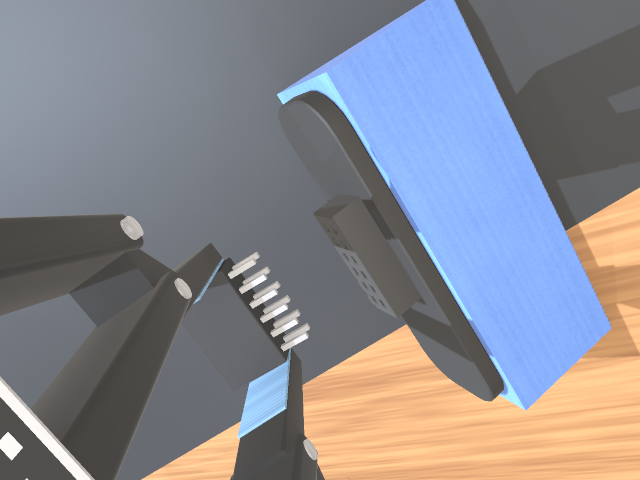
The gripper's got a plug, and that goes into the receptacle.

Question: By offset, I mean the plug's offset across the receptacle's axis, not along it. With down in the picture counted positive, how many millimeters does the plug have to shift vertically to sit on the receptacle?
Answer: 6.1 mm

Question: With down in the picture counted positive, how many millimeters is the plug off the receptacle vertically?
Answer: -6.1 mm

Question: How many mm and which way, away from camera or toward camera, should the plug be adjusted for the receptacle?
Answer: 7.1 mm toward the camera.

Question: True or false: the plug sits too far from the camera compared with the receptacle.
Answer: True

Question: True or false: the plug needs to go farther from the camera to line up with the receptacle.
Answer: False

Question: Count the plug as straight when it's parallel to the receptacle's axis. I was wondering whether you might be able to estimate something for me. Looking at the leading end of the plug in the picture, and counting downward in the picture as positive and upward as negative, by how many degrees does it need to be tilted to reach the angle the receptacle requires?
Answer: -8°

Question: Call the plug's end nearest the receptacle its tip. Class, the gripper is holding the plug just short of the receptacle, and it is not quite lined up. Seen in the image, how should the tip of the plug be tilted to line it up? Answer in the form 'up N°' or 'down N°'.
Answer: up 8°

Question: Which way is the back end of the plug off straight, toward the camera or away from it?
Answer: Away from the camera, by 25°.

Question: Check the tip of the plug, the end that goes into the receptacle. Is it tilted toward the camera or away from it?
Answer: Toward the camera
